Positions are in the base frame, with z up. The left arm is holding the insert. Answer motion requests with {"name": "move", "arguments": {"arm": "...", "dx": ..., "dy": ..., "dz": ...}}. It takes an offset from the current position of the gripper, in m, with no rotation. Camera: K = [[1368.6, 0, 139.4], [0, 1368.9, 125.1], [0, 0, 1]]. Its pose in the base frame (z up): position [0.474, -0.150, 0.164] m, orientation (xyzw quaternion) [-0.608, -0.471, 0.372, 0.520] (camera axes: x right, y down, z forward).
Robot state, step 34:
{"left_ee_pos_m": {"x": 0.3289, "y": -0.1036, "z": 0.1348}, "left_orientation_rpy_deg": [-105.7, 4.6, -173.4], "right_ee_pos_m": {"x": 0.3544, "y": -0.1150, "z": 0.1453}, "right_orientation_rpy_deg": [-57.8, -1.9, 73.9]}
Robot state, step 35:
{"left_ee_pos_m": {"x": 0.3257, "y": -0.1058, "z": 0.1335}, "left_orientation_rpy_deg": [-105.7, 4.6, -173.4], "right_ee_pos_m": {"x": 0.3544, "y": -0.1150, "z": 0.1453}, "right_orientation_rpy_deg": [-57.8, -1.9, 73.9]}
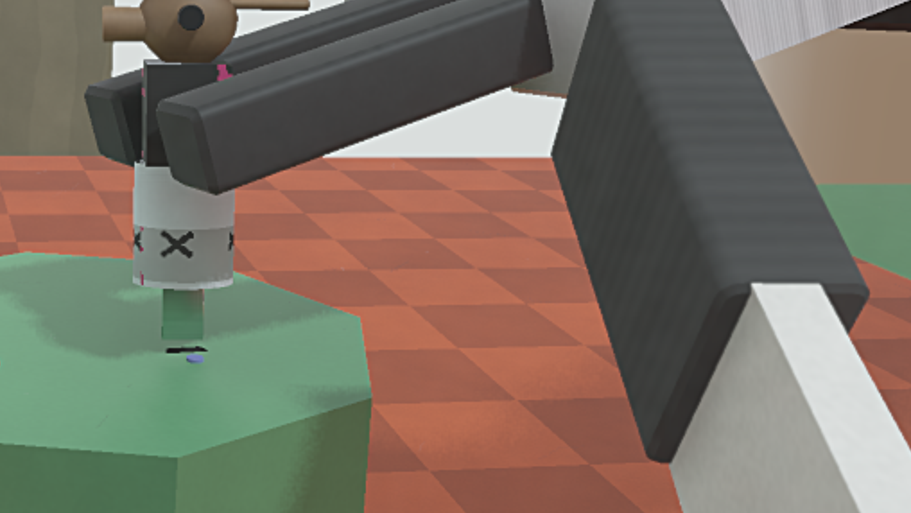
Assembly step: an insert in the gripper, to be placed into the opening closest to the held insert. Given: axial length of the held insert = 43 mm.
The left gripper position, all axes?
{"x": 0.3257, "y": -0.1058, "z": 0.1335}

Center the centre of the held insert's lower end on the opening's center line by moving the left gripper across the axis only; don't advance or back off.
{"name": "move", "arguments": {"arm": "left", "dx": -0.0013, "dy": 0.0009, "dz": 0.0000}}
